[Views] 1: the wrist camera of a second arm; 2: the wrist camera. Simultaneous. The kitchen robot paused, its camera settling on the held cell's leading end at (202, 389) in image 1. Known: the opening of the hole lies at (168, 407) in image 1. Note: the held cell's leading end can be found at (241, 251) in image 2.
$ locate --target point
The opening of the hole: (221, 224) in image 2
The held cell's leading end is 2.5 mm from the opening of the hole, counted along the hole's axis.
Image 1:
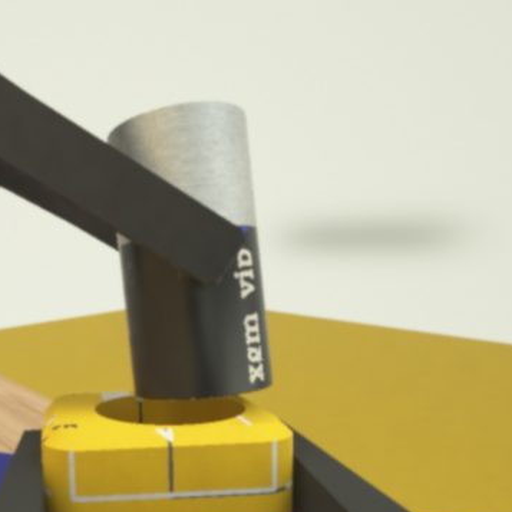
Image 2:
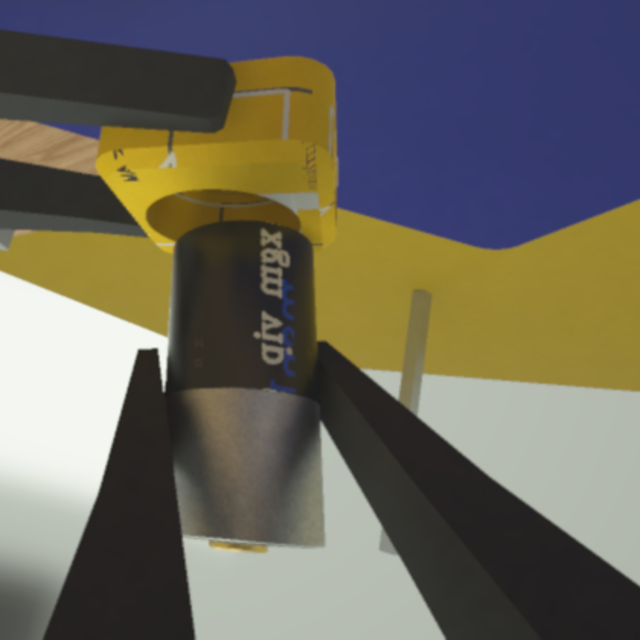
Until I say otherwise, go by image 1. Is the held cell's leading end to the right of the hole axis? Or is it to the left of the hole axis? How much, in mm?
6 mm right
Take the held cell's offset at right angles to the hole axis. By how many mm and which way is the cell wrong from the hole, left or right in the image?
6 mm right
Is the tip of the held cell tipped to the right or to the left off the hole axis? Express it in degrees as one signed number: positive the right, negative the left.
4.8
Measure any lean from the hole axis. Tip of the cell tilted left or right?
Right
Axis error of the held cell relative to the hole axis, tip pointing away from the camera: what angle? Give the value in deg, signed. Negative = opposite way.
-3.0
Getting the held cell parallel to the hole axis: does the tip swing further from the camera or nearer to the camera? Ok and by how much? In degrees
3.0° further
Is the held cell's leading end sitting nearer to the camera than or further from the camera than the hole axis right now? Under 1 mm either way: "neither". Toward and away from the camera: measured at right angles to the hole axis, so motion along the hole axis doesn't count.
further
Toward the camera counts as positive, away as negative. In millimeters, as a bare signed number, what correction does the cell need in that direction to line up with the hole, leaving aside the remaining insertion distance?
4
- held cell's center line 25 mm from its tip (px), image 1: (188, 260)
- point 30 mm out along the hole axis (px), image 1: (164, 245)
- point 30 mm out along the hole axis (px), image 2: (206, 390)
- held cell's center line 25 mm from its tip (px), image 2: (240, 382)
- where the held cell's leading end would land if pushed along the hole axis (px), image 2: (242, 238)
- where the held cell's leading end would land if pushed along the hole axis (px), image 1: (202, 402)
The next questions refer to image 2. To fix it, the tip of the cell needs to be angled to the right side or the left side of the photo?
It needs to be angled to the right side.
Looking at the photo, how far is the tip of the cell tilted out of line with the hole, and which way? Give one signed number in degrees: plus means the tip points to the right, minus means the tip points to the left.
-3.1°
